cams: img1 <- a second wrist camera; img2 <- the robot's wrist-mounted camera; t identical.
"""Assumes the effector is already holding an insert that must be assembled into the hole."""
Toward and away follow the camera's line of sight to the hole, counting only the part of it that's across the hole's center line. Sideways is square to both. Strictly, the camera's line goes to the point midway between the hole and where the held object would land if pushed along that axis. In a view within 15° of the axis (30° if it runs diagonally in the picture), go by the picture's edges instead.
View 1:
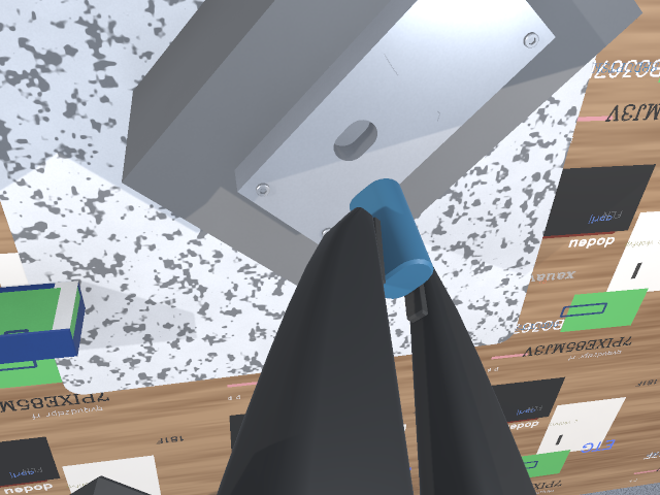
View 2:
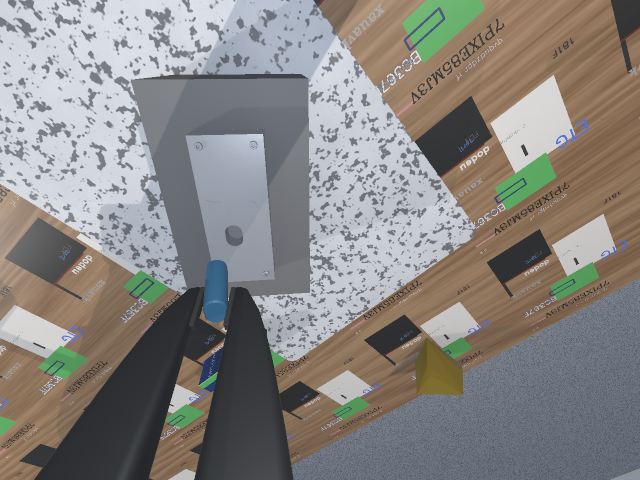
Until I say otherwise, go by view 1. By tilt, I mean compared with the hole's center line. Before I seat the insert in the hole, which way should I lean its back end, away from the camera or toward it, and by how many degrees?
Toward the camera, by 9 degrees.
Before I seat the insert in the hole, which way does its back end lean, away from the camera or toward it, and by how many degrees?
Away from the camera, by 9 degrees.
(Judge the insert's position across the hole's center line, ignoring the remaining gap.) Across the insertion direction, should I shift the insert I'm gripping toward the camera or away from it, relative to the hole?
I should shift it away from the camera.
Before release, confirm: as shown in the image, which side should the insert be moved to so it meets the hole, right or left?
Right
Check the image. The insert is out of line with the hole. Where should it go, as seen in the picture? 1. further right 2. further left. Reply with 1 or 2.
1
